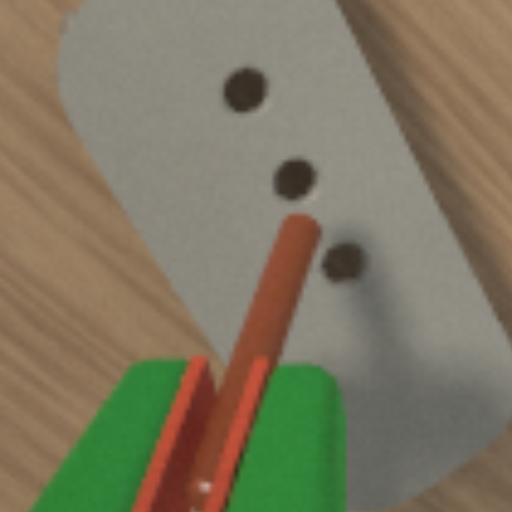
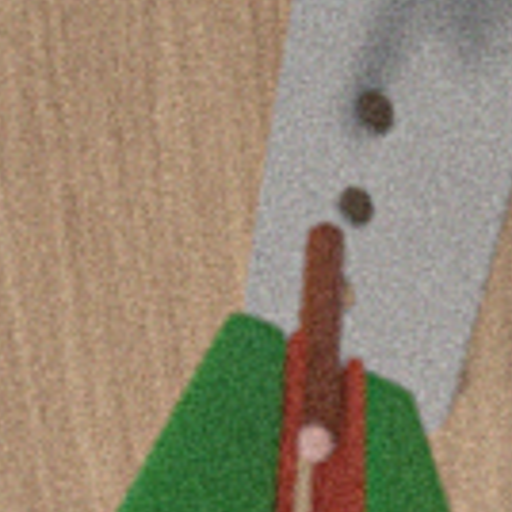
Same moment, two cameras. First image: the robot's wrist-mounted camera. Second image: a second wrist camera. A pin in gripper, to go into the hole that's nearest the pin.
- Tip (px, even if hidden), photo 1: [302, 227]
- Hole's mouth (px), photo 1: [297, 182]
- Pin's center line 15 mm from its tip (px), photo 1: [269, 318]
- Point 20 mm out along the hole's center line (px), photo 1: [350, 242]
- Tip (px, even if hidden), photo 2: [325, 237]
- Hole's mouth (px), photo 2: [353, 206]
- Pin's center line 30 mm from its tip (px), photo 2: [316, 385]
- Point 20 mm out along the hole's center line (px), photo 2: [250, 261]
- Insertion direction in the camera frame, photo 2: [0.52, -0.42, 0.74]
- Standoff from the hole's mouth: 9.8 mm
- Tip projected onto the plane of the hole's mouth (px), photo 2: [373, 211]
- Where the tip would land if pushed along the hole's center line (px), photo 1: [279, 198]
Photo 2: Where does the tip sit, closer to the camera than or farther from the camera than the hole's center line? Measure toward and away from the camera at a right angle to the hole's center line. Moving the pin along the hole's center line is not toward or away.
Closer
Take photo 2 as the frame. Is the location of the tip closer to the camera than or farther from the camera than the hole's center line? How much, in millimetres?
Closer, 2.2 mm
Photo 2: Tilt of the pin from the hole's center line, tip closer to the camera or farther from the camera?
Farther
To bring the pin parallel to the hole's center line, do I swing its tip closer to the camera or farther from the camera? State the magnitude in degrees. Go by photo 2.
Closer, 26°
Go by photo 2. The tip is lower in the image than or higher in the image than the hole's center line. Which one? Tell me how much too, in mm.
Lower, 1.7 mm
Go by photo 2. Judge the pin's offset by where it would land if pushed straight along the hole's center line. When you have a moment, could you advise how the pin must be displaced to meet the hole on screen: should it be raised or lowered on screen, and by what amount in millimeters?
Raised, 1.7 mm
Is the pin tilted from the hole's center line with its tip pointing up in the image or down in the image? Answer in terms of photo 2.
Up
